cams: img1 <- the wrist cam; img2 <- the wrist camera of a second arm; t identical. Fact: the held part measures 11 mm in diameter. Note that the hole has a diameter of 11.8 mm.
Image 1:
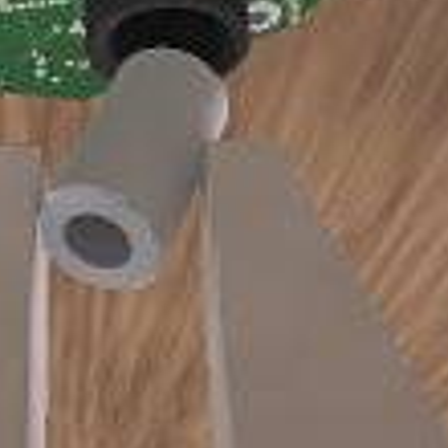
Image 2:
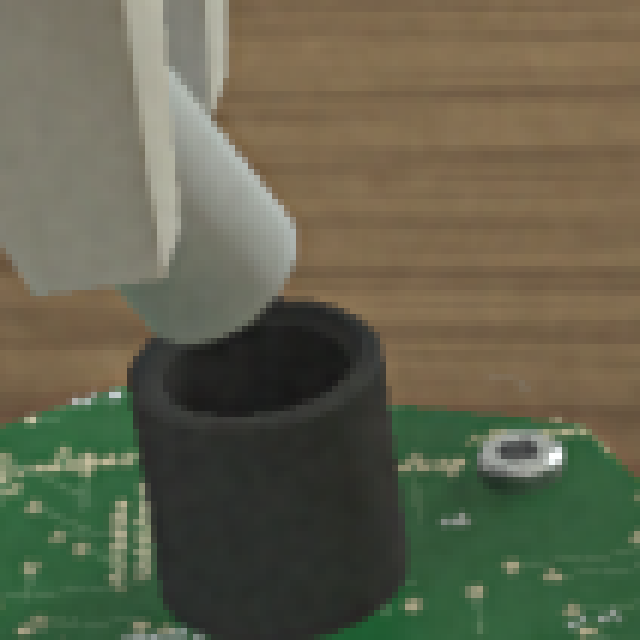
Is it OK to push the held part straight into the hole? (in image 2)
No. Swing the held part's back end 23.1 degrees right and 17.5 degrees away from the camera, pivoting on its tip. Shift the held part 1.5 mm right. Then push it straight in.

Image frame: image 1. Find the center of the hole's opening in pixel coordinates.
(167, 50)

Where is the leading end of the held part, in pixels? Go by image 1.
(171, 98)

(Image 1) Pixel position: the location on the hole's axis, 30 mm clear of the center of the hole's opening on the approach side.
(187, 346)

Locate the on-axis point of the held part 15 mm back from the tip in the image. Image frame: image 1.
(117, 202)

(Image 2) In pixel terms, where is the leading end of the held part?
(217, 270)

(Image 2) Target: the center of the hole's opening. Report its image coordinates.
(254, 358)

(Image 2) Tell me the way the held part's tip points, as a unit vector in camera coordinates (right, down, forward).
[0.48, 0.55, 0.68]

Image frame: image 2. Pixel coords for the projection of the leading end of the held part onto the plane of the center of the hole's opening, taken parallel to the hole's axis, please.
(230, 359)

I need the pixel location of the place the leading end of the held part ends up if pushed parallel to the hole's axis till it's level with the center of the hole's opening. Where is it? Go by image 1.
(167, 41)
